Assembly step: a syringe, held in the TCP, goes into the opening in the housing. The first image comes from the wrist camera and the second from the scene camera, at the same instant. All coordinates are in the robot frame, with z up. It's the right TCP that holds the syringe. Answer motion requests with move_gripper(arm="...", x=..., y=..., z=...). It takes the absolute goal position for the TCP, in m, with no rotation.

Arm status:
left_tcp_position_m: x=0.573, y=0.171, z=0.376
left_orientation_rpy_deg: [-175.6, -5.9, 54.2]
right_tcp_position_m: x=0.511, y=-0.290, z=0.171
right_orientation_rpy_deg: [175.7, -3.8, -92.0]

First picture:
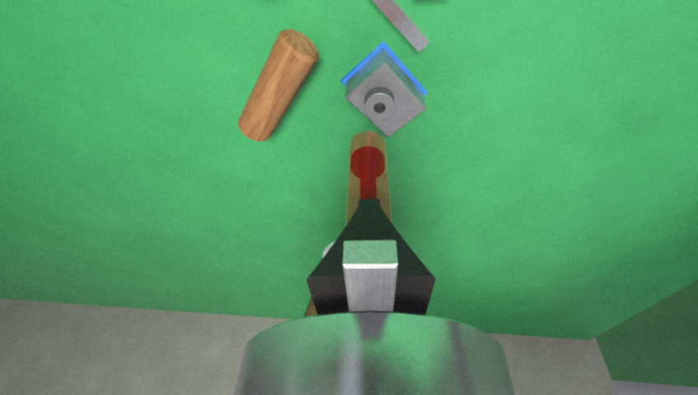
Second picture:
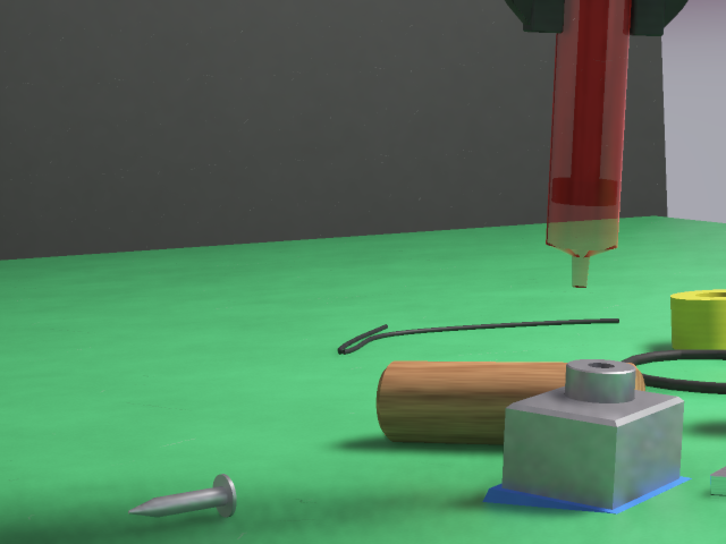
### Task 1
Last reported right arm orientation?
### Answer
[175.7, -3.8, -92.0]
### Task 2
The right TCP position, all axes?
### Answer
x=0.511, y=-0.290, z=0.171
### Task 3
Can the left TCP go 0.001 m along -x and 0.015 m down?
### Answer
move_gripper(arm="left", x=0.572, y=0.171, z=0.361)
